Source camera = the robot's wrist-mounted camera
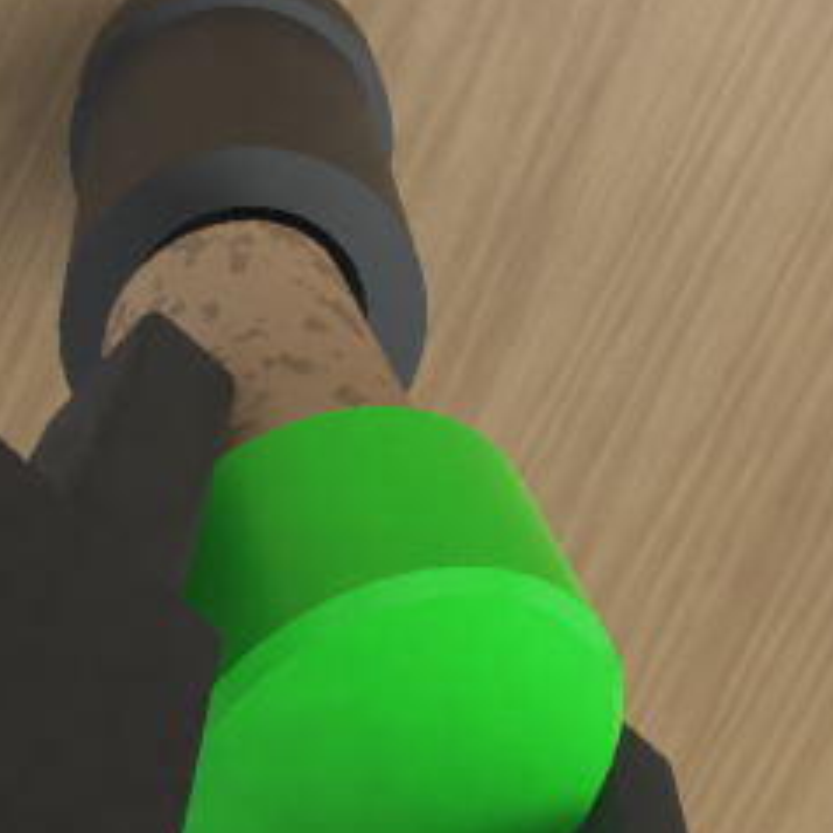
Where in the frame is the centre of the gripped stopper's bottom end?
[227, 329]
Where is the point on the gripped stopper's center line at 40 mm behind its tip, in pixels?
[384, 751]
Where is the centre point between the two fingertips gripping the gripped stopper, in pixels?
[358, 599]
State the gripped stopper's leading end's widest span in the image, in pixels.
254 px
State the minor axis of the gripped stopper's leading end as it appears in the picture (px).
198 px
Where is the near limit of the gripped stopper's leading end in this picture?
[225, 223]
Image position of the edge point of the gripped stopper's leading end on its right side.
[345, 302]
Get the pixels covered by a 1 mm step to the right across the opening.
11.6
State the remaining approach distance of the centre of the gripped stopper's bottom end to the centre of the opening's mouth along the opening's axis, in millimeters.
13 mm
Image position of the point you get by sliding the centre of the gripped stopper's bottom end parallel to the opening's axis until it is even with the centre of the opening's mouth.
[224, 257]
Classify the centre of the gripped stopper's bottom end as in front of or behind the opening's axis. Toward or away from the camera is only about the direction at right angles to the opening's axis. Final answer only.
In front
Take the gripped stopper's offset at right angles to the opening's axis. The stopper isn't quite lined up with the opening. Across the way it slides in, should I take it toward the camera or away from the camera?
away
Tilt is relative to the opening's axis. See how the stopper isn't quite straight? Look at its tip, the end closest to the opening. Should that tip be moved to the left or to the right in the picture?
Right
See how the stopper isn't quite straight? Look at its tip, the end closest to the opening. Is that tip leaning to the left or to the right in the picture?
Left
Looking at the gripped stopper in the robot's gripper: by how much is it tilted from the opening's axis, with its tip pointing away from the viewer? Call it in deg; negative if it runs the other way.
-11.1
